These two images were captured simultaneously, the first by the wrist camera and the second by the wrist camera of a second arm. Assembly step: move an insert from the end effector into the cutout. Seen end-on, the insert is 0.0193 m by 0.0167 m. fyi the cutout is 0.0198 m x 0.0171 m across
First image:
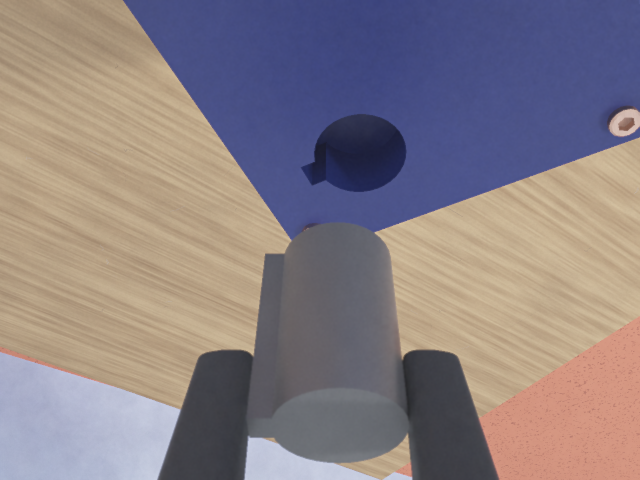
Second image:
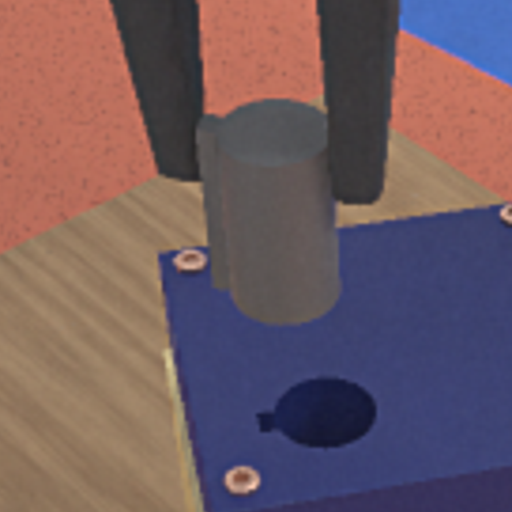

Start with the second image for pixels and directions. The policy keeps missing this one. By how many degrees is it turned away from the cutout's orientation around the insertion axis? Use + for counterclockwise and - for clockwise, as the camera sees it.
-26°
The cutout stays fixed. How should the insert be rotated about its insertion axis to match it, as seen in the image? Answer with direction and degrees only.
counterclockwise 26 degrees
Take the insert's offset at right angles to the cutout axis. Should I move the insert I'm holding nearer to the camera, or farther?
I should move it farther.
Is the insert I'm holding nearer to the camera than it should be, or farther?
It's nearer than it should be.
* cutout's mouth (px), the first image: (360, 155)
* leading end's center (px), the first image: (337, 263)
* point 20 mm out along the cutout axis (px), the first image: (364, 224)
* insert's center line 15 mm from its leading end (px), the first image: (338, 339)
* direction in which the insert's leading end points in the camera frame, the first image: [0.00, -0.67, 0.74]
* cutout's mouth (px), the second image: (325, 412)
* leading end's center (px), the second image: (286, 289)
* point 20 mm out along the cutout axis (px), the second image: (320, 319)
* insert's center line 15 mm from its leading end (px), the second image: (280, 210)
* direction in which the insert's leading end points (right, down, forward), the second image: [-0.03, 0.69, 0.72]
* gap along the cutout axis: 2.68 cm
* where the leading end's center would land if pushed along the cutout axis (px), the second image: (295, 416)
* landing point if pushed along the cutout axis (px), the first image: (335, 164)
